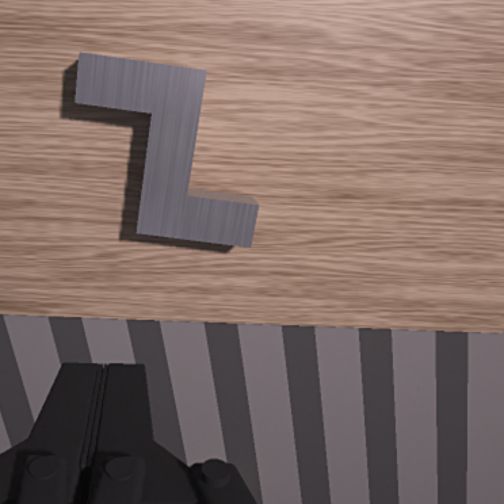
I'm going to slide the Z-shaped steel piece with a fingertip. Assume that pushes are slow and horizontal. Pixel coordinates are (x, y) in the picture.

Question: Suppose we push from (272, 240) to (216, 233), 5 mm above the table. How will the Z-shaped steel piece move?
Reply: It slides, and turns clockwise by about 15° (seen from above).

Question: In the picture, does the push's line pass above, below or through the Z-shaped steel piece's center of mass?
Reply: Below it

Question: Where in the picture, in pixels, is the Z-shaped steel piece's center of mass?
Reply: (169, 152)
